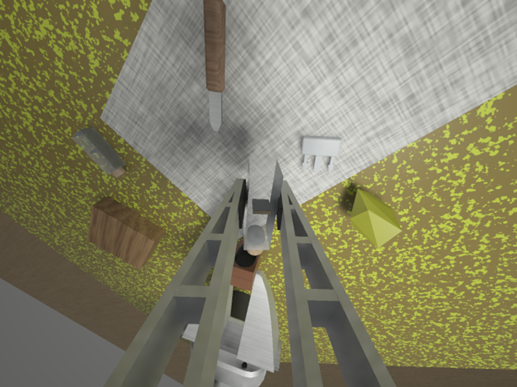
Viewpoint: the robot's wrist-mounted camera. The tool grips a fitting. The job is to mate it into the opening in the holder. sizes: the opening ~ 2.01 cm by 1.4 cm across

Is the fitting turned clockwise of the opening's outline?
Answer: No.

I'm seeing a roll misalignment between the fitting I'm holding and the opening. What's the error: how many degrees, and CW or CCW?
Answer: 20° CCW

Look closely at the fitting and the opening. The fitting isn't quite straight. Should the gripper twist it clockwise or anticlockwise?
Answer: clockwise

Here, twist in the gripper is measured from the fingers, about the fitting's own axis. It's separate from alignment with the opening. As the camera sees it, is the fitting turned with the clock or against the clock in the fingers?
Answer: against

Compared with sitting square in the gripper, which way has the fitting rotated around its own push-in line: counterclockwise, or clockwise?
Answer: It has rotated counterclockwise, by 6 degrees.

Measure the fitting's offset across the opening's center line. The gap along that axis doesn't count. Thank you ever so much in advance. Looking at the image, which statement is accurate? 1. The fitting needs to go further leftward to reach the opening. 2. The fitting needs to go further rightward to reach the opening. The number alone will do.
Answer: 1
